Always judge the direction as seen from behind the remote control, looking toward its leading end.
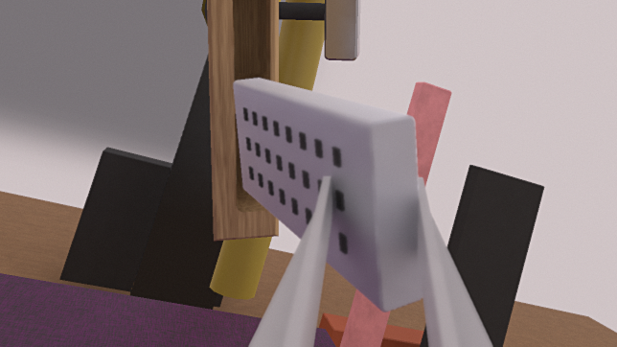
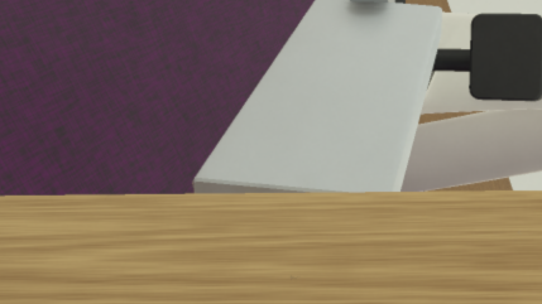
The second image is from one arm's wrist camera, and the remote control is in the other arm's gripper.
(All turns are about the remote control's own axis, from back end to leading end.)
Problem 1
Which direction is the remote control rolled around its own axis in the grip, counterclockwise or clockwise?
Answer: counterclockwise
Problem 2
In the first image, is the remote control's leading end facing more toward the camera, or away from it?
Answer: away
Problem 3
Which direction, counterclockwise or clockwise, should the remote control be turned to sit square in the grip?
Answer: clockwise
